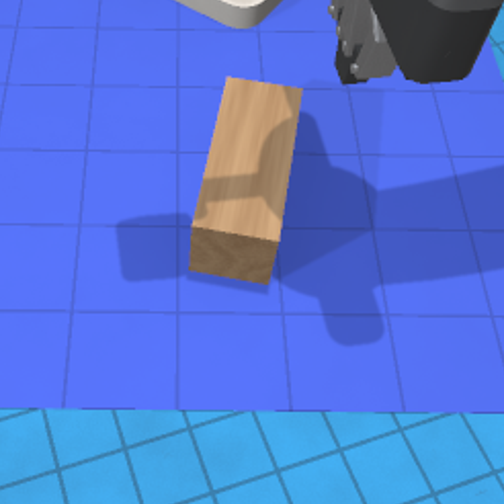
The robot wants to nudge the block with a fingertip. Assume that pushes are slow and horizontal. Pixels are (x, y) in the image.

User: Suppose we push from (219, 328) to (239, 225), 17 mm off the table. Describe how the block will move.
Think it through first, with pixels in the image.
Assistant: In the image, it goes mostly up.
The center of mass is at (247, 177). Projected to the push's height, it's at (246, 181).
The push's line passes through the center of mass.
Pushing up, through the center of mass, slides it with almost no turn.
Answer: It slides along with almost no turn.
